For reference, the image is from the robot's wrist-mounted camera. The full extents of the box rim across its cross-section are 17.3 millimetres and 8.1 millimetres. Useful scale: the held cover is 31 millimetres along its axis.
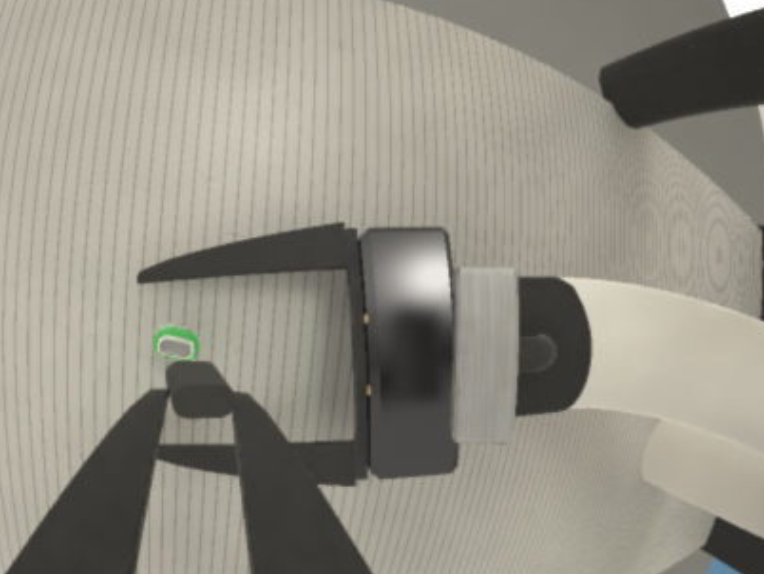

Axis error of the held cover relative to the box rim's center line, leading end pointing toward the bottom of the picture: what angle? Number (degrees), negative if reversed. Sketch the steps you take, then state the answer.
Leading end at (191, 375)
30 mm back along its center line: (203, 400)
If it were straight, that would be at (191, 394)
The difference has a component of 6.4 px toward the bottom of the picture
At about 3.03 px/mm, that's 6.4 / 3.03 = 2.1 mm
Its back end leans asin(2.1 / 30) = 4° that way, so its leading end points toward the top of the picture
Final answer: -4
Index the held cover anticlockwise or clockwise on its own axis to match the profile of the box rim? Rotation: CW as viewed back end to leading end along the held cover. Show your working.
Across its leading end, its midline runs from (165, 374) to (217, 375)
Matched to the box rim, that would run from (165, 370) to (217, 379)
So it's rolled about 10° anticlockwise
Final answer: clockwise
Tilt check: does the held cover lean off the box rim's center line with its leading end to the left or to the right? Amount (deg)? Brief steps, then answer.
Leading end at (191, 375)
30 mm back along its center line: (203, 400)
If it were straight, that would be at (191, 394)
The difference has a component of 12.4 px to the right
At about 3.14 px/mm, that's 12.4 / 3.14 = 3.9 mm
Its back end leans asin(3.9 / 30) = 7° that way, so its leading end points to the left
Final answer: 7° left
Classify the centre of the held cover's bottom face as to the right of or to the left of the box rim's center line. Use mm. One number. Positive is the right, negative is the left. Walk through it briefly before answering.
Leading end at (191, 375), box rim at (175, 348)
Gap along the axis ≈ 38.1 mm
Pushed straight on, it lands at (192, 358)
Its miss has a component of 16.5 px to the right
Scale that way ≈ 2.12 px/mm
Offset = 16.5 / 2.12 = 7.8 mm
Final answer: +7.8
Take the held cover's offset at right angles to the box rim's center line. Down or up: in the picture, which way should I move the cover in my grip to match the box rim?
up
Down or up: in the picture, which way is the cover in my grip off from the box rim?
down
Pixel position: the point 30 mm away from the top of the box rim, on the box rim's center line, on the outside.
(172, 359)
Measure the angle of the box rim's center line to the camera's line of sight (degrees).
9
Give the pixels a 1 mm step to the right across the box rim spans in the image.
2.1
